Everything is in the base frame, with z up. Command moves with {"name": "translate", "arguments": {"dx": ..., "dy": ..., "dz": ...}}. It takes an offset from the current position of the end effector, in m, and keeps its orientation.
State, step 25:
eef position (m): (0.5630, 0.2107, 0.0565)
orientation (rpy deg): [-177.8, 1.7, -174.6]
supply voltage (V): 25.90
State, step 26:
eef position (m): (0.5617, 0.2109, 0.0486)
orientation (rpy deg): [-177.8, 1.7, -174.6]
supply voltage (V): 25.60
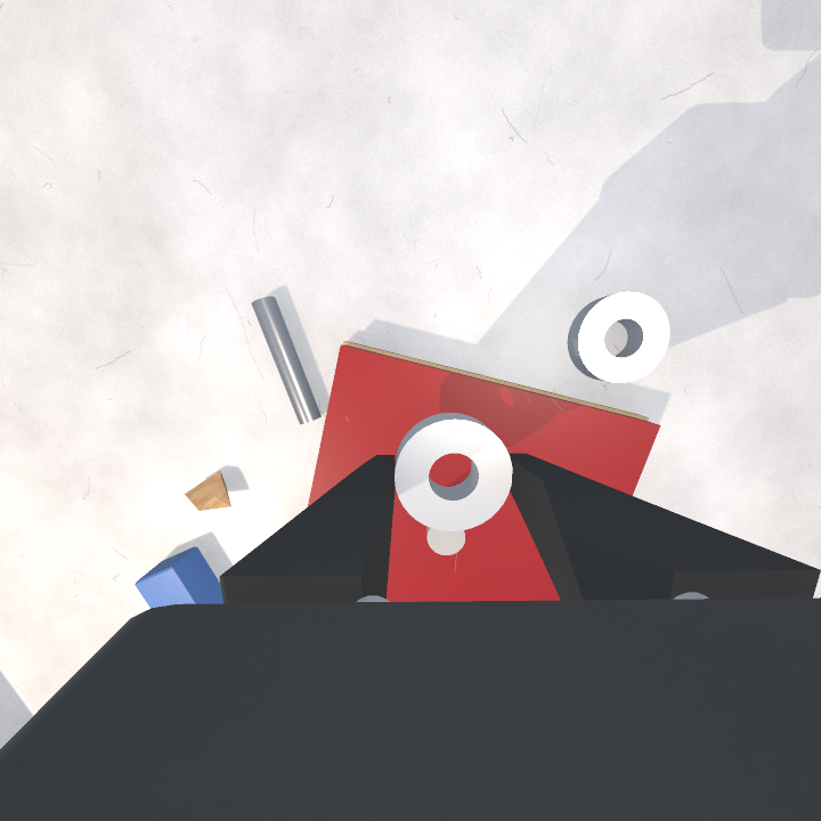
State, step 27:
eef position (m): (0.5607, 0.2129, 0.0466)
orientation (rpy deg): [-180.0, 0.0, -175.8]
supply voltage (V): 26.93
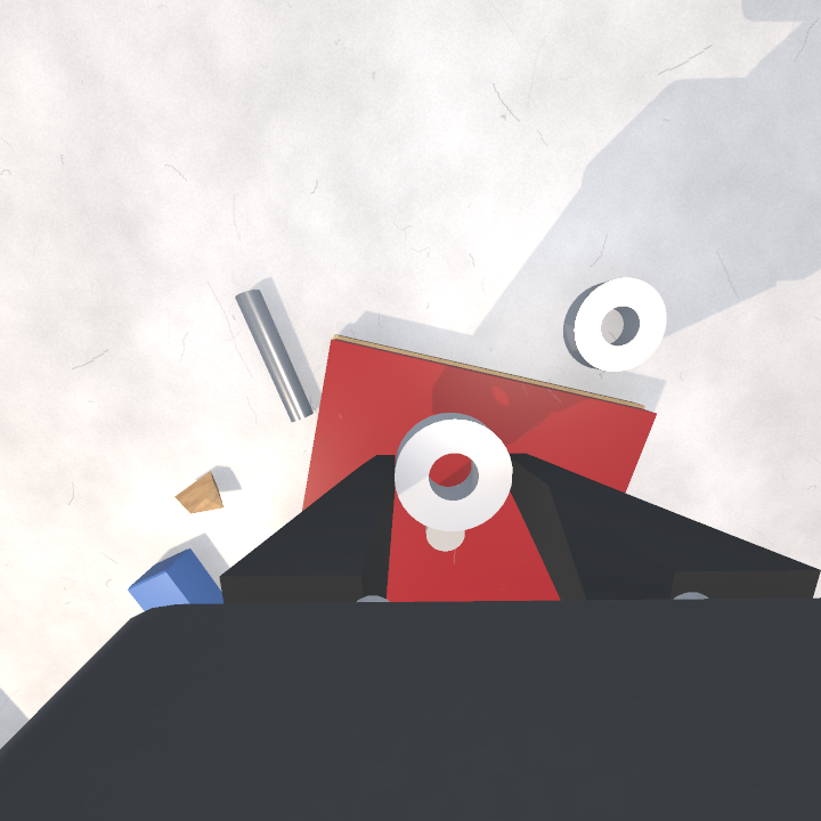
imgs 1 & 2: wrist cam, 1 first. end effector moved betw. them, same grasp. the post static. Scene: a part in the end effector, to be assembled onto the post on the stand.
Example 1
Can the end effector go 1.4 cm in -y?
{"name": "translate", "arguments": {"dx": 0.0000, "dy": -0.0140, "dz": 0.0000}}

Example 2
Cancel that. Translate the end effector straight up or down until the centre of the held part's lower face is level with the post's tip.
{"name": "translate", "arguments": {"dx": 0.0000, "dy": 0.0000, "dz": -0.0011}}

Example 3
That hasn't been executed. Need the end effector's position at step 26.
(0.5617, 0.2109, 0.0486)
